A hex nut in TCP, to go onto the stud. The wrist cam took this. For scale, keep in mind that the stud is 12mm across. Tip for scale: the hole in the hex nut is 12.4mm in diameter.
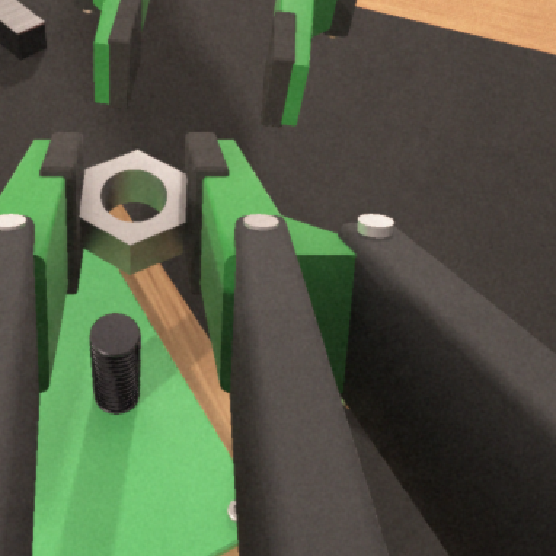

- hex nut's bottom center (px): (134, 227)
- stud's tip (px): (115, 333)
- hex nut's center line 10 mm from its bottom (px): (134, 195)
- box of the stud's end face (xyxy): [89, 312, 140, 355]
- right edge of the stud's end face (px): (140, 333)
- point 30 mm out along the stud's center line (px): (112, 248)
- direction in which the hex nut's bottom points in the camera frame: [0.00, 0.65, 0.76]
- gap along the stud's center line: 37 mm
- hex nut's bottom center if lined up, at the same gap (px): (112, 226)
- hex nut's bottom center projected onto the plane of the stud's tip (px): (133, 334)
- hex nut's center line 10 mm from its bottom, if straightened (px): (134, 191)
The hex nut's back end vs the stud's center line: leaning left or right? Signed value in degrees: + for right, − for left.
0
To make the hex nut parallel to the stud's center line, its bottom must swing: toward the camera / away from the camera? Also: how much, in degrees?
toward, 5°
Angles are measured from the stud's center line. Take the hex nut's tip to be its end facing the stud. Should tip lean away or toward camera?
toward
